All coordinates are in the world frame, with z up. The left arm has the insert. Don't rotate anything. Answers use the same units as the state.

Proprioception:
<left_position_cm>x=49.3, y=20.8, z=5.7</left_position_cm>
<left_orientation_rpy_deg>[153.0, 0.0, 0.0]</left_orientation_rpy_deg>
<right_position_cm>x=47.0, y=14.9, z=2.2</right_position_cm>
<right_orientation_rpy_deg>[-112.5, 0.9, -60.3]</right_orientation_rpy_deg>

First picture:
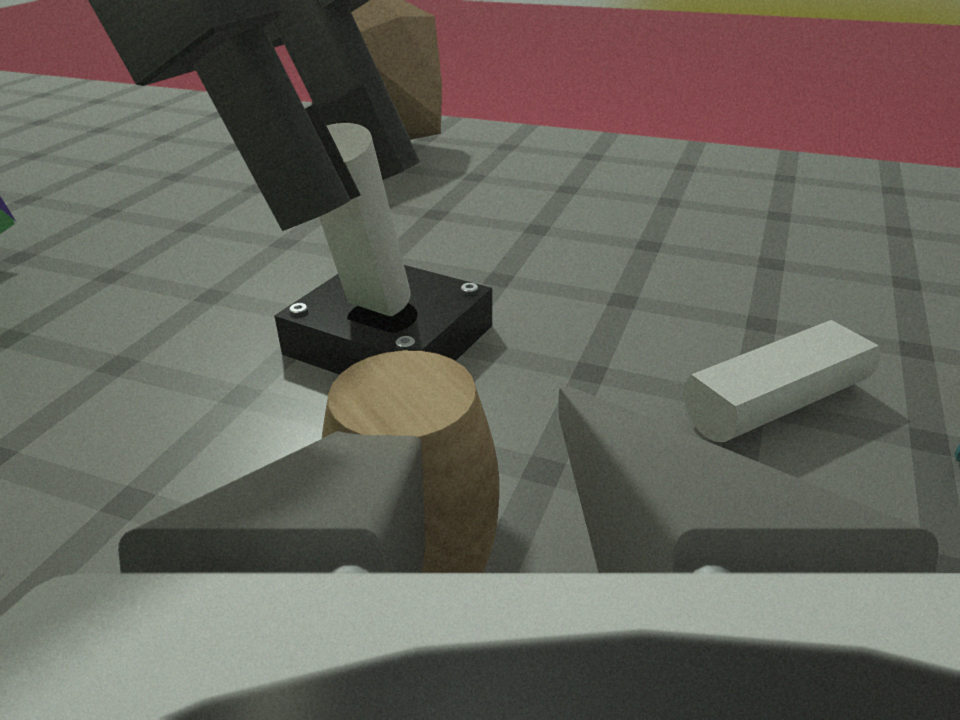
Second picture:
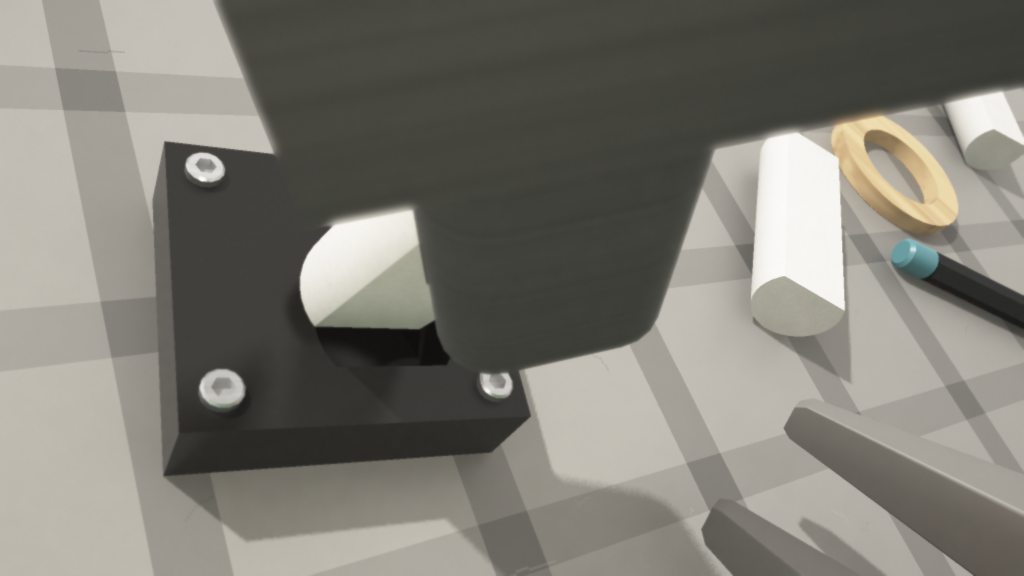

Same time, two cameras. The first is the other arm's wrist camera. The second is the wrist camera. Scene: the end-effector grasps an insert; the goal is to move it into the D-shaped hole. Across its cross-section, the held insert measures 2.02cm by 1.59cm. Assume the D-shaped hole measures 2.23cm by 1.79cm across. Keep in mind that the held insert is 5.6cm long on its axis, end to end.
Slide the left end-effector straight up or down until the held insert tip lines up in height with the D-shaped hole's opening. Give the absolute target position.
x=49.3, y=20.8, z=5.3
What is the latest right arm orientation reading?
[-112.5, 0.9, -60.3]
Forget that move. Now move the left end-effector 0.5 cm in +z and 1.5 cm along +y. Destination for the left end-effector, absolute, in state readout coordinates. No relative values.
x=49.3, y=22.3, z=6.2
